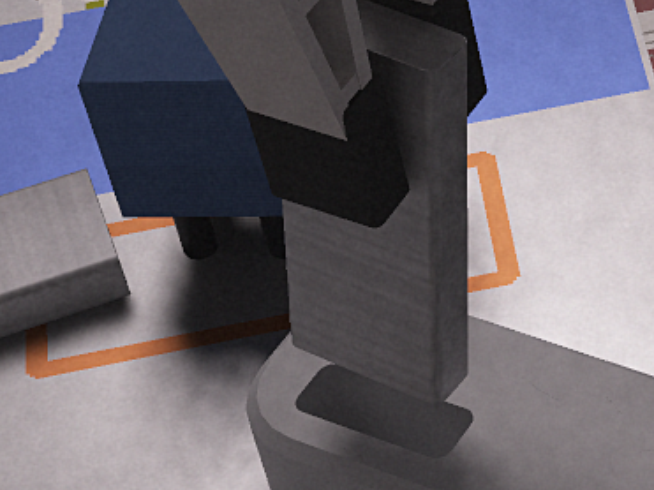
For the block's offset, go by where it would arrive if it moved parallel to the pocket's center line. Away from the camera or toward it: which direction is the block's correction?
Away from the camera.
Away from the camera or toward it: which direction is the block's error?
Toward the camera.
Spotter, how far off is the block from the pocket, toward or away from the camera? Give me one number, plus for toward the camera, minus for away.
+1 mm
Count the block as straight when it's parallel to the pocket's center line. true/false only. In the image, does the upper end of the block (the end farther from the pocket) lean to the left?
false
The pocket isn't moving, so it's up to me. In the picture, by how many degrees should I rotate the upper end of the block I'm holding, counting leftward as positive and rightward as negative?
9°
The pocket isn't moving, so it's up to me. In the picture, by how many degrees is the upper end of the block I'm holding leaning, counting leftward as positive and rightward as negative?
-9°
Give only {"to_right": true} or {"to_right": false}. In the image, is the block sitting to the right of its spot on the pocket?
{"to_right": true}
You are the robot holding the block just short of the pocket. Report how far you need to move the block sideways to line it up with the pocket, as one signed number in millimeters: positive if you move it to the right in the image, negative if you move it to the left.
-1 mm
